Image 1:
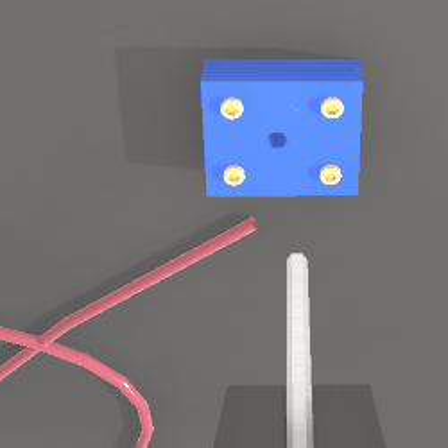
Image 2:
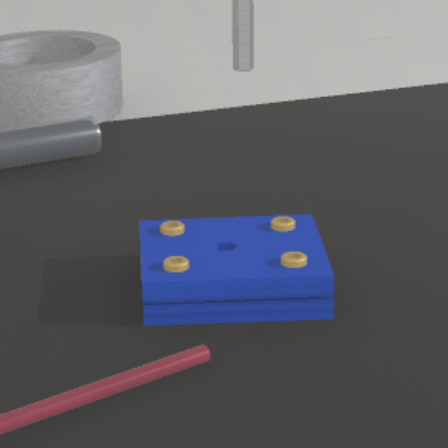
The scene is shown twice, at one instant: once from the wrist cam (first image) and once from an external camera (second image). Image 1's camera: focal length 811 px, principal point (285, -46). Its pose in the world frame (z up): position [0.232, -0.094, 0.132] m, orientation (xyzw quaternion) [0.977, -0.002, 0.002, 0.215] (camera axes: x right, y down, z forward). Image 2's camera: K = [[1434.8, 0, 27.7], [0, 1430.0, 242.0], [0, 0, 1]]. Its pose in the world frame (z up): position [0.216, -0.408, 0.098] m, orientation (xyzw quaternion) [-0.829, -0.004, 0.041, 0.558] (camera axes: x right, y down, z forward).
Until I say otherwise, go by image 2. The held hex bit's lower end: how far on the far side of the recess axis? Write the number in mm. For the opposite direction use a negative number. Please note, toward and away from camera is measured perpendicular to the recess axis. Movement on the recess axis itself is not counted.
+0.5
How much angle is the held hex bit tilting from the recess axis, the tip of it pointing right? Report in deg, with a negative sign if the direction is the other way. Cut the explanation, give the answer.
+0.3
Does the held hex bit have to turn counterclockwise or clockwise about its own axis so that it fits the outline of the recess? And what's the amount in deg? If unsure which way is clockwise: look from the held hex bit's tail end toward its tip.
Unclear from this view: somewhere between 27.0 degrees clockwise and 4.0 degrees counterclockwise. I'd look again from closer, or from another side.
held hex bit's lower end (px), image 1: (296, 259)
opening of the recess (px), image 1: (276, 140)
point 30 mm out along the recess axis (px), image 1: (275, 262)
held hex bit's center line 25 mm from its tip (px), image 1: (299, 410)
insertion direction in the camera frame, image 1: [0.00, -0.42, 0.91]
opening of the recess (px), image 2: (224, 246)
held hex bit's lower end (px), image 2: (243, 69)
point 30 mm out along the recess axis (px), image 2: (222, 68)
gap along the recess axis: 29.7 mm
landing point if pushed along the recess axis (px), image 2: (244, 245)
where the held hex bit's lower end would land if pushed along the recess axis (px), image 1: (294, 139)
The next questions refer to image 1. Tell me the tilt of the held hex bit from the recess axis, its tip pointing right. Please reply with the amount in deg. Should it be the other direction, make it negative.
+0.3
